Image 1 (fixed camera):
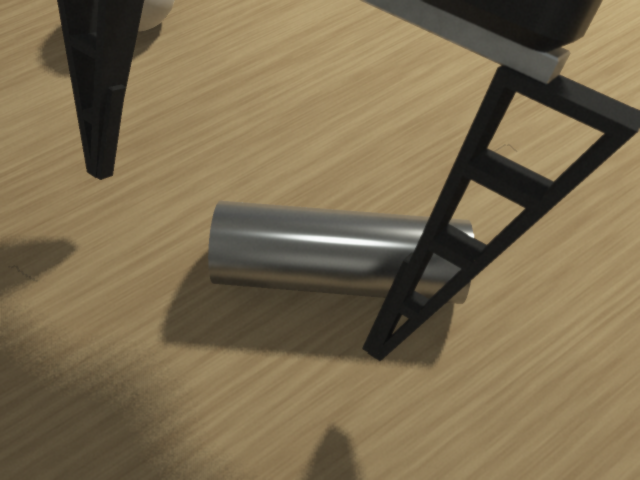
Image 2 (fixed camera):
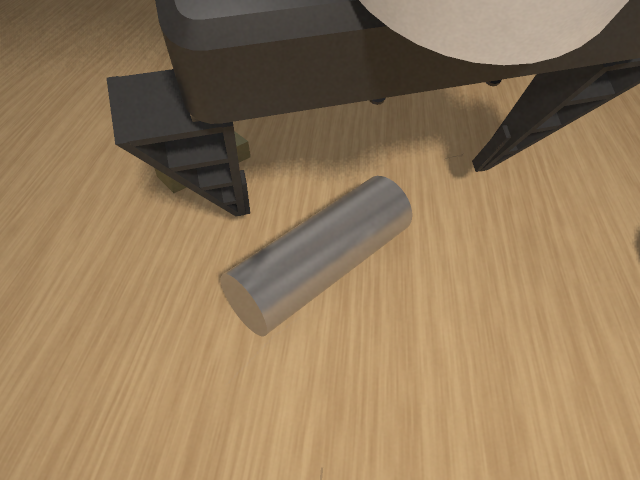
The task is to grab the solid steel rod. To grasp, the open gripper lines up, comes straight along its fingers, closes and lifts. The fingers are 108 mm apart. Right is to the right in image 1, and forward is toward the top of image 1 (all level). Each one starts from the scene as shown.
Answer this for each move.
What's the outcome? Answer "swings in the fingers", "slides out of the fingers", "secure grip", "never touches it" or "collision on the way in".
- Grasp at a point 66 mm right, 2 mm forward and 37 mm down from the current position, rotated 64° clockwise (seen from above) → collision on the way in
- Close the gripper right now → slides out of the fingers
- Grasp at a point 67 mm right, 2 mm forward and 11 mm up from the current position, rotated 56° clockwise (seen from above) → never touches it
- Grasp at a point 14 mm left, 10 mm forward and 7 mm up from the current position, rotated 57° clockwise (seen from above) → never touches it
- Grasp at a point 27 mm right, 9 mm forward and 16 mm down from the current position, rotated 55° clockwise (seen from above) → secure grip
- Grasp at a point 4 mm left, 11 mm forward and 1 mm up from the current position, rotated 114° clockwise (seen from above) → slides out of the fingers
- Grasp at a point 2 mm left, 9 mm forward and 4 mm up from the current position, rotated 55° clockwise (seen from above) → slides out of the fingers
